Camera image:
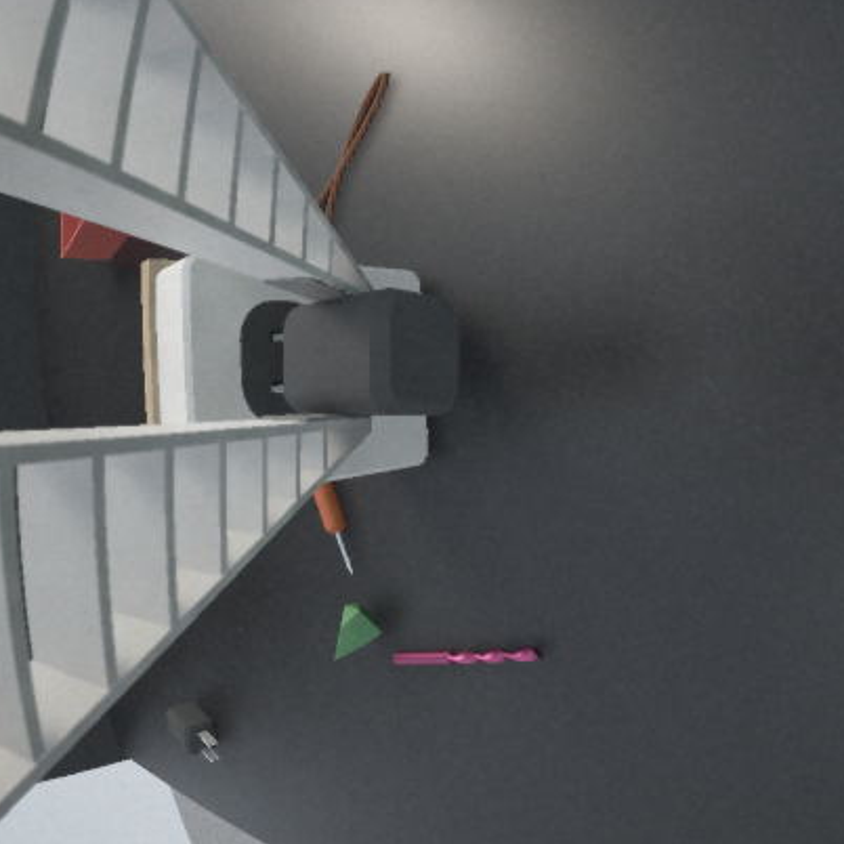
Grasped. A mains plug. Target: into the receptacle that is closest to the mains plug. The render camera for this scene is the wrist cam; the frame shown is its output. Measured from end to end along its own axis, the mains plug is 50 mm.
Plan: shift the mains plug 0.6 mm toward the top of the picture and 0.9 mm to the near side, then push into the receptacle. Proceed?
No. That move goes the wrong way. Twist the mains plug 4.2 deg counterclockwise, as seen from its back end. Shift the mains plug 0.6 mm toward the top of the picture and 0.9 mm to the far side. Then guide it straight in.

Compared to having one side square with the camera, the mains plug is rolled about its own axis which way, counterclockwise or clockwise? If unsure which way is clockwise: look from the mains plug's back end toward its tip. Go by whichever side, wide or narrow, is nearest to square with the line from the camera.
clockwise

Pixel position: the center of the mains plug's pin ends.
(282, 364)

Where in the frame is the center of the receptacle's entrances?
(284, 361)

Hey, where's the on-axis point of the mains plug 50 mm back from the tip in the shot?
(425, 352)

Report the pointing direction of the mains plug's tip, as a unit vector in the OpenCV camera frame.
[-0.67, 0.01, 0.74]

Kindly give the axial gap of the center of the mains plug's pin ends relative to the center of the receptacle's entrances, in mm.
0.3 mm
